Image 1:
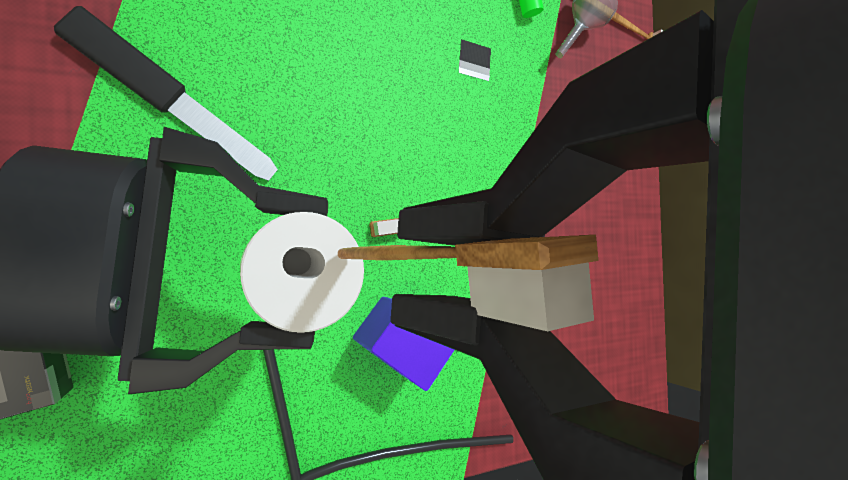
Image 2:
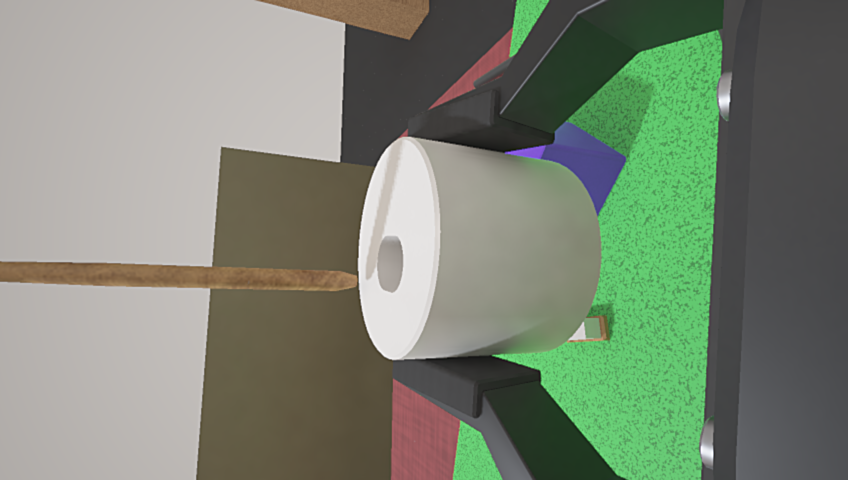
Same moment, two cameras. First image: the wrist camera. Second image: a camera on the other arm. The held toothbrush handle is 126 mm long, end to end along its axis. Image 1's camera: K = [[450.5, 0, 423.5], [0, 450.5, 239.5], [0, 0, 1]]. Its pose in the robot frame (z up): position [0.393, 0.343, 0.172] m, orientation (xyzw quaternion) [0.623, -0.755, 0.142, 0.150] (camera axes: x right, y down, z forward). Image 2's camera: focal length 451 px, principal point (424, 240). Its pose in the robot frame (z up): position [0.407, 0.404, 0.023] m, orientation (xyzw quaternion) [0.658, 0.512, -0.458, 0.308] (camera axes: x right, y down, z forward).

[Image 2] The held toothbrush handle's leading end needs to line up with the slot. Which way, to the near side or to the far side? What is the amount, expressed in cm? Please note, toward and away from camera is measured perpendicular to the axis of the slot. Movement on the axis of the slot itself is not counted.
1.54 cm to the near side
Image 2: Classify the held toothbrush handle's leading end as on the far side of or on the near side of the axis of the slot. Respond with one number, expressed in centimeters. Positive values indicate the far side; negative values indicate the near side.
+1.54
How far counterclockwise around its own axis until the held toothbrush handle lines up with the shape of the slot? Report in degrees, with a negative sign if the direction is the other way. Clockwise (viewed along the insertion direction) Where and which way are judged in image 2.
-12
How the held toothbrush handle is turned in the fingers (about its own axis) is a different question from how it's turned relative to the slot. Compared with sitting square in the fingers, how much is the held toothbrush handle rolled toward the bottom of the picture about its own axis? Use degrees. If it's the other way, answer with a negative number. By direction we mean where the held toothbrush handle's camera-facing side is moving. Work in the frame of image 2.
-11
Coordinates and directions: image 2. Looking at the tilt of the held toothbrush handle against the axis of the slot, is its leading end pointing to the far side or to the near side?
Near side
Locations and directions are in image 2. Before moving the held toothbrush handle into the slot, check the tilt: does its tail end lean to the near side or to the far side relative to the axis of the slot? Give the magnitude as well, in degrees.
2° to the far side
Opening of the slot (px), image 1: (304, 262)
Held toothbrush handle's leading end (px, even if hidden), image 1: (345, 252)
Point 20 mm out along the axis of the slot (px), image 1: (312, 263)
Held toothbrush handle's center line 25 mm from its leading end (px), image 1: (364, 252)
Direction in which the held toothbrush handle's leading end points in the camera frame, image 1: [-0.42, 0.03, 0.91]
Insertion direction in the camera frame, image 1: [-0.39, 0.03, 0.92]
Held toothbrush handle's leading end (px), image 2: (354, 281)
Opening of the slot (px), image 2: (389, 263)
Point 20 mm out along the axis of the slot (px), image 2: (292, 258)
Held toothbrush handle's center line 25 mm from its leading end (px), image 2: (242, 278)
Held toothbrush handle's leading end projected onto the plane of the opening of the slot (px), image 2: (366, 281)
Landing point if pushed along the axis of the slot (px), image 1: (343, 253)
